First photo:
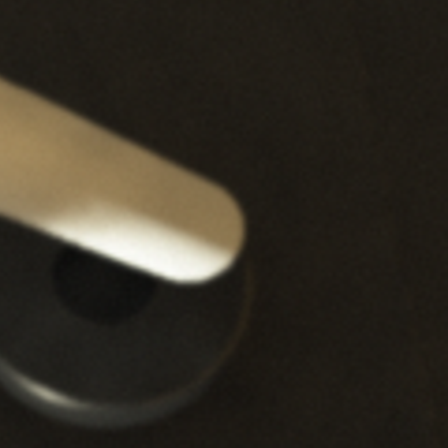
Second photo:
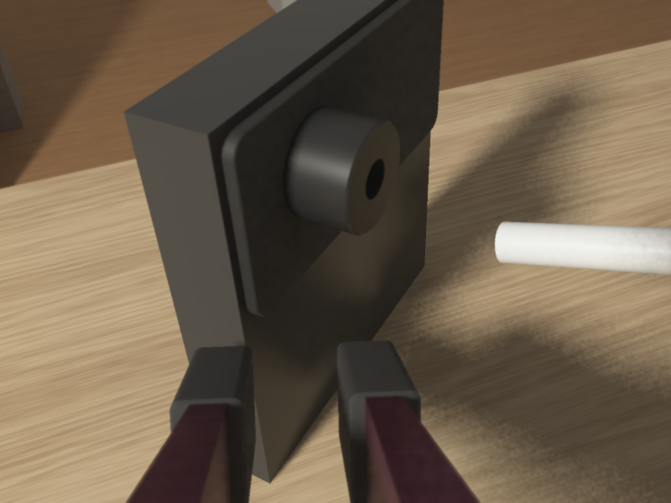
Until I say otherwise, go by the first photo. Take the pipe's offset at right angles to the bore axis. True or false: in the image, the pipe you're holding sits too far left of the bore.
False

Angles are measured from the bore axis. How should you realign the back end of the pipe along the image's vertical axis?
Tilt it up

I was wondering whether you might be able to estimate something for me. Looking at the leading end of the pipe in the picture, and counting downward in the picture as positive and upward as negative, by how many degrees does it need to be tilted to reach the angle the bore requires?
+2°

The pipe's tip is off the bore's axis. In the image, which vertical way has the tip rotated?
Up

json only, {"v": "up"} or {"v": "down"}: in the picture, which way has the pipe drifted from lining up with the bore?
{"v": "down"}

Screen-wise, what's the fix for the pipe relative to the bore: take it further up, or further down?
Take it further up on the screen.

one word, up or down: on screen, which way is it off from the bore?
down

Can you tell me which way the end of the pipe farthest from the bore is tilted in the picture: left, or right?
Left

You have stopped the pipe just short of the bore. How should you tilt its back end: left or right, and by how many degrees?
Right, 17°

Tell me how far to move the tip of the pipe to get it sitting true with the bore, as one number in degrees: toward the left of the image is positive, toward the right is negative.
17°
